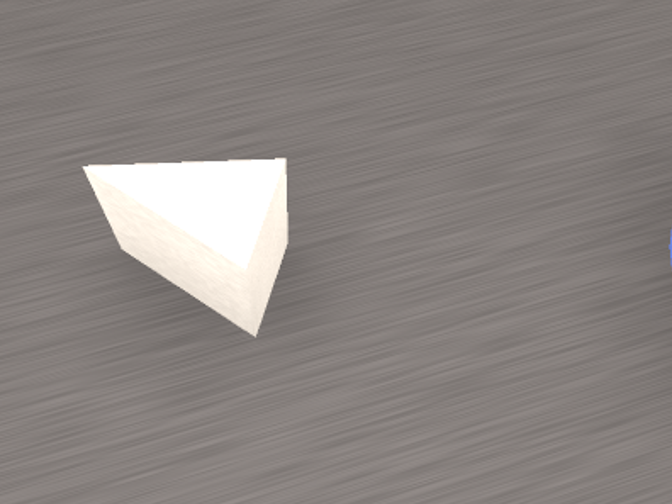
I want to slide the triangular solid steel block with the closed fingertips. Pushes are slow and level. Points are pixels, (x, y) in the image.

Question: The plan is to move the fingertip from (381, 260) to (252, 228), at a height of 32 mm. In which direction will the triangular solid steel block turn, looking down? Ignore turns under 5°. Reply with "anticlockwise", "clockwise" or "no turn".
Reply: no turn
